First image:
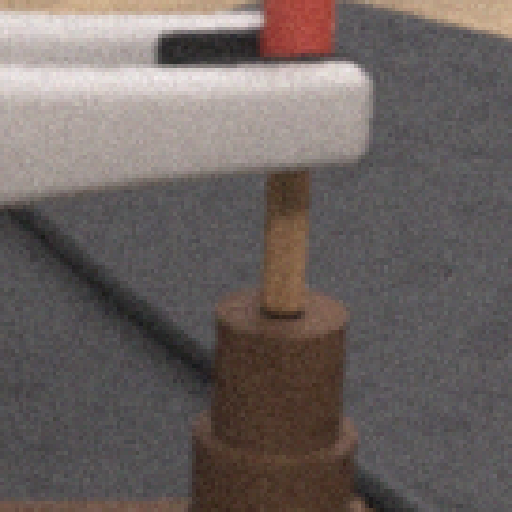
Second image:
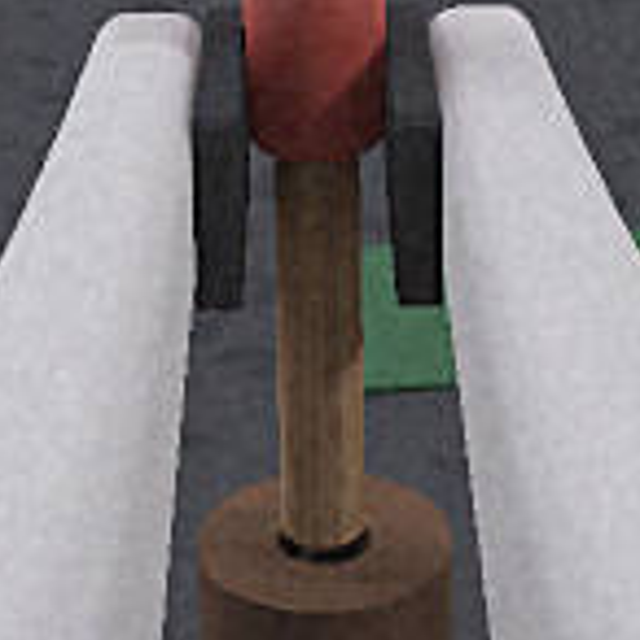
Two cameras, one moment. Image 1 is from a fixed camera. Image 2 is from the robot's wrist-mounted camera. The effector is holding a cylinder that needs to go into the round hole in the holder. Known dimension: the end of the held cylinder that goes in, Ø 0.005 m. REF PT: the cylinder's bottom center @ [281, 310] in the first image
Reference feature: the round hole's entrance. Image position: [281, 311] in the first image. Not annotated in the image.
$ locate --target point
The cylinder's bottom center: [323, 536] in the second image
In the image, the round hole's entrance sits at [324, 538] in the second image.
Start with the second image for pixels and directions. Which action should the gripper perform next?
It's lined up and straight, so guide it straight in.
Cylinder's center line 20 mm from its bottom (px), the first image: [290, 144]
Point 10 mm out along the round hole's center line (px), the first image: [286, 229]
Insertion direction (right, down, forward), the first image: [-0.04, 0.92, 0.38]
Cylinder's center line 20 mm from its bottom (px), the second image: [318, 221]
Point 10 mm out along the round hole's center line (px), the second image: [321, 382]
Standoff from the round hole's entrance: 0 mm
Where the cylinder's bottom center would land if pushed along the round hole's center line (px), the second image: [323, 538]
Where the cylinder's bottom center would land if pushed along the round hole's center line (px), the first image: [281, 311]
